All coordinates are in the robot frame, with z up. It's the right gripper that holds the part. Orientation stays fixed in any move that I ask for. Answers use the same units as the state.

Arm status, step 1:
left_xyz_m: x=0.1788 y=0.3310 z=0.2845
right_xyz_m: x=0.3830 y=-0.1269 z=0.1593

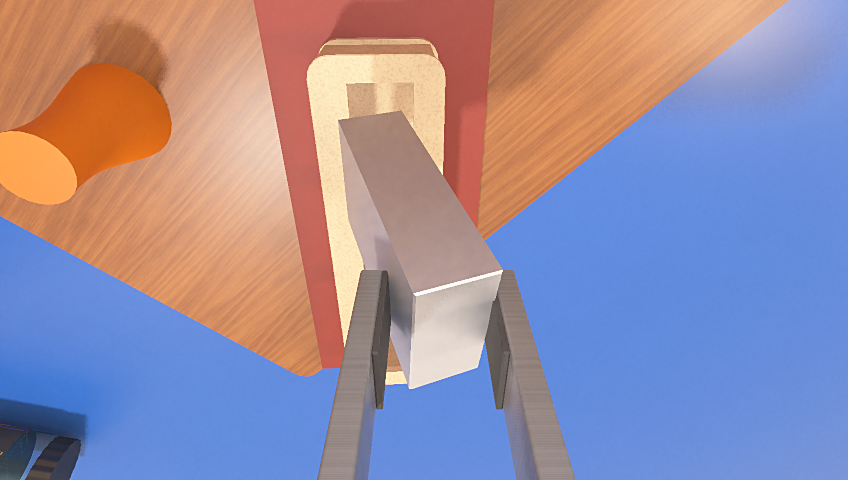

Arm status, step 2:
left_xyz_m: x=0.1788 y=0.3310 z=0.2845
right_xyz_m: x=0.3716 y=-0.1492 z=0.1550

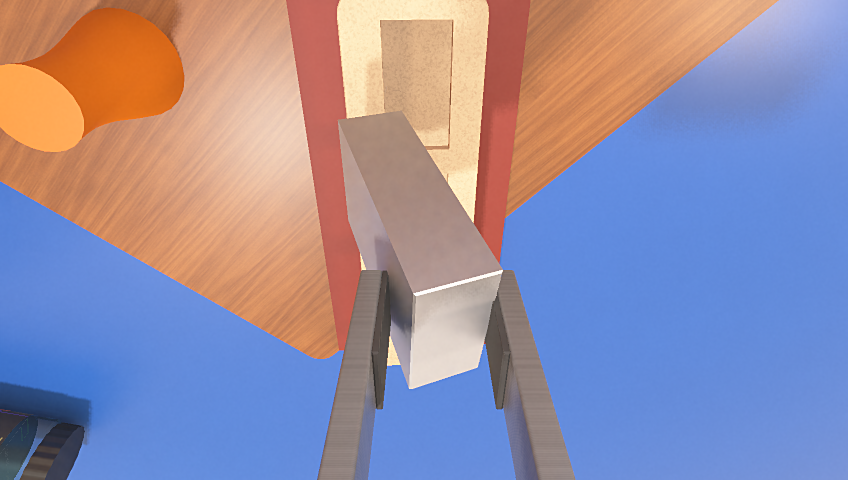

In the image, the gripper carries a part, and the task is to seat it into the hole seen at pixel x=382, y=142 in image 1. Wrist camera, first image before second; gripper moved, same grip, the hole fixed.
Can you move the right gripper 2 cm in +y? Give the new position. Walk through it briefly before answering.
Now at x=0.3716 y=-0.1492 z=0.1550
Move by x=0.0000 y=0.0200 z=0.0000
x: 0.3716 + 0.0000 = 0.3716
y: -0.1492 + 0.0200 = -0.1292
z: 0.1550 + 0.0000 = 0.1550
So: x=0.3716 y=-0.1292 z=0.1550
